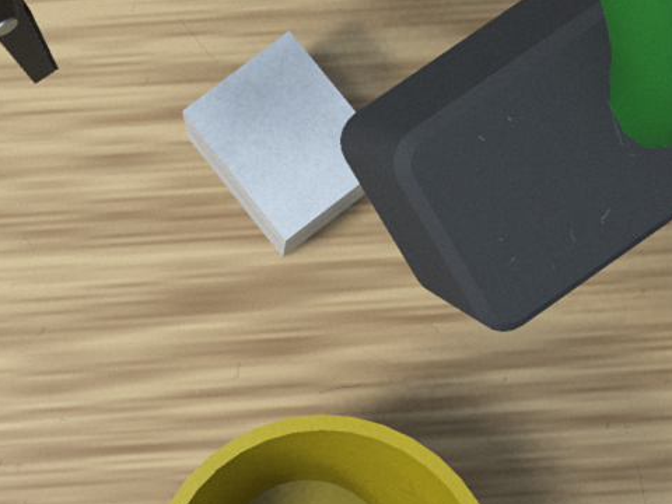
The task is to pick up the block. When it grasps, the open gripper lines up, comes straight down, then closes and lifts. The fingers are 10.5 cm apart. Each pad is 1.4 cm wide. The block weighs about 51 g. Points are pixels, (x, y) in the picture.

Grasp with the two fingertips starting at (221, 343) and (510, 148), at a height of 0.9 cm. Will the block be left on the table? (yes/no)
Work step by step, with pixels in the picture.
Way in: clear.
Between the pads: nothing. They close 0.5 cm to the side of it.
Answer: yes
